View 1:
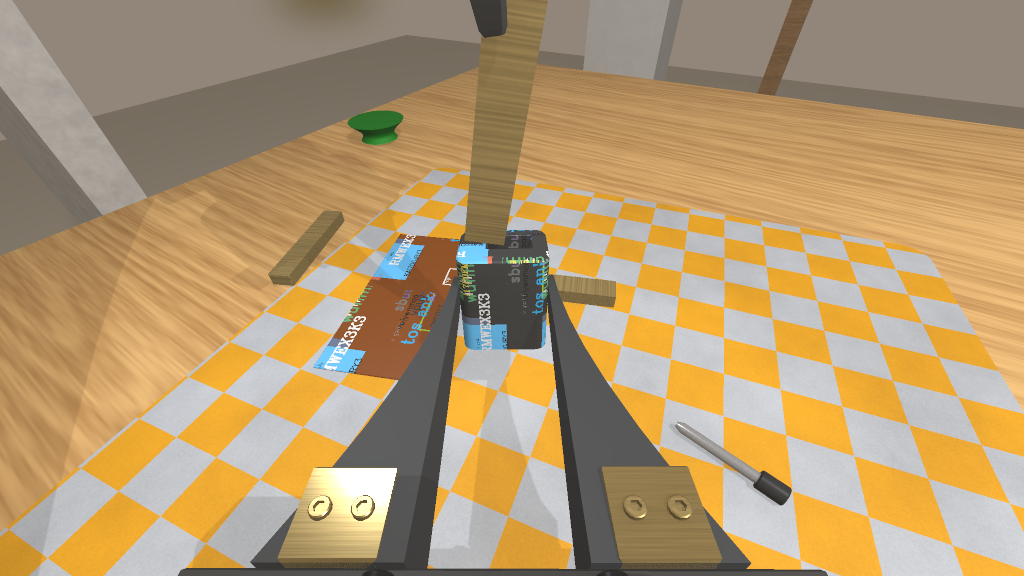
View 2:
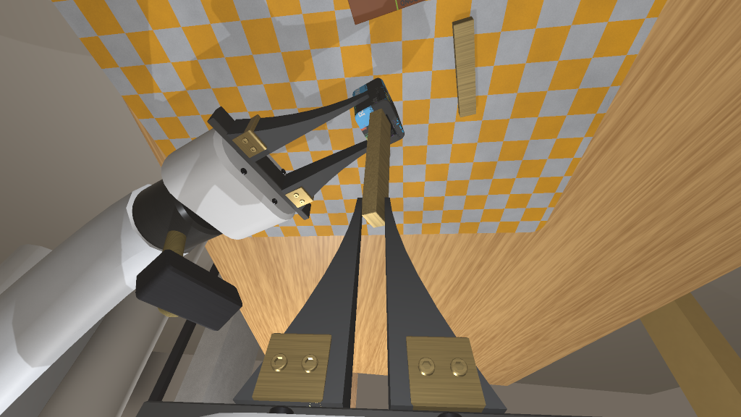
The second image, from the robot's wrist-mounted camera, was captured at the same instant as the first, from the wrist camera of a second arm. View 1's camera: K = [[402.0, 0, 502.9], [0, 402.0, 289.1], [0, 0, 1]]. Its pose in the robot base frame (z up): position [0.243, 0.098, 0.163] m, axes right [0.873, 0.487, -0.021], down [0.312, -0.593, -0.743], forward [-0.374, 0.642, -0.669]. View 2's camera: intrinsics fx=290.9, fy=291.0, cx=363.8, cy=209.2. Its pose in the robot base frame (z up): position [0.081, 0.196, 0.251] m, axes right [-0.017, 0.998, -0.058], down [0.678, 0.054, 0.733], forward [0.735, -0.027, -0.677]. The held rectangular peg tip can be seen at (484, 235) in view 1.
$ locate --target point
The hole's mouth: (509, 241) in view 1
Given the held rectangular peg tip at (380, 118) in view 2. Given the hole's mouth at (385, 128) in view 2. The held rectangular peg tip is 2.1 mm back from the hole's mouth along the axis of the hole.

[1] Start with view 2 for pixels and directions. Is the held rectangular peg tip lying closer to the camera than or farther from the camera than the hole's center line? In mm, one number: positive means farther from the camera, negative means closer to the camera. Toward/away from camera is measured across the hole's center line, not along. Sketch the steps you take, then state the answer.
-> View 2: tip at (380, 118), hole at (385, 128)
View 1: tip at (484, 235), hole at (509, 241)
Let g be the gap along the axis, d the offset away from view 2's camera, and s the offset to the right in view 2
s ≈ -1.3 mm
In view 2 it looks -6.5 mm out along the axis: 0.48 g + 0.88 d + 0.01 s = -6.5
In view 1 it looks 2.2 mm out along the axis: 0.89 g - 0.1 d + 0.44 s = 2.2
Solving: g = 2.2 mm, d = -8.5 mm
So: -8.5
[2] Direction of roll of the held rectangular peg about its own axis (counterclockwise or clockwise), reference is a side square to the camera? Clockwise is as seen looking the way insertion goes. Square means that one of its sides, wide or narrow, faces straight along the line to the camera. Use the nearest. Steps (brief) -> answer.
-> Across its tip, its midline runs from (374, 120) to (386, 116)
Square to the camera, that would run from (374, 118) to (386, 118)
So it's rolled about 28° counterclockwise
So: Counterclockwise
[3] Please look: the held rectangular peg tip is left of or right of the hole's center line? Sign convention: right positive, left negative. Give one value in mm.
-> -1.3
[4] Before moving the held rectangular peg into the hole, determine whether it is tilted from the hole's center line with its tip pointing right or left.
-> Right
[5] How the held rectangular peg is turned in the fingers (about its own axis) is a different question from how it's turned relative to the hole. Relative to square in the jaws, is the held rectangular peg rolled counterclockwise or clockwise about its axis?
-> Counterclockwise
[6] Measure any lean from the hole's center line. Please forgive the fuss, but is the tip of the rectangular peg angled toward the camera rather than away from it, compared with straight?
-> Yes
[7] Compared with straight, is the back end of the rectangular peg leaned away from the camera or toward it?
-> Away from the camera
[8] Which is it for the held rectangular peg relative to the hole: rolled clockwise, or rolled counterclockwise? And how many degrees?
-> 0°
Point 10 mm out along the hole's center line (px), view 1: (508, 215)
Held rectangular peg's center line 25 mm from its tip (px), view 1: (492, 174)
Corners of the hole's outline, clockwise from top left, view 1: (487, 235), (530, 234), (532, 247), (486, 248)
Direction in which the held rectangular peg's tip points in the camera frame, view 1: [-0.13, 0.67, 0.73]
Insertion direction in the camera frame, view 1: [0.02, 0.83, 0.55]
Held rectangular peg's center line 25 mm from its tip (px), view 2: (378, 147)
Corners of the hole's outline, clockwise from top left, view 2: (372, 121), (387, 114), (396, 133), (383, 140)
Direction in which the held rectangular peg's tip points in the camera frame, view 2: [0.07, -0.84, 0.53]
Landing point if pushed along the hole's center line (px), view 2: (380, 116)
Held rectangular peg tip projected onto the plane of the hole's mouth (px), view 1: (485, 241)
